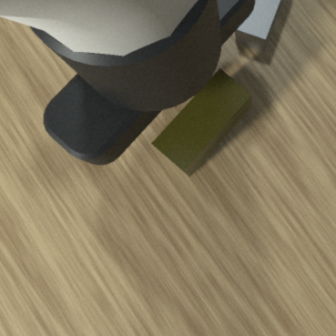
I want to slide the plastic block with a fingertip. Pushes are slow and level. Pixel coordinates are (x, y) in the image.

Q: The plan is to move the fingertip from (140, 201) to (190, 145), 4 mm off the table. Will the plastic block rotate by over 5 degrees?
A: No.
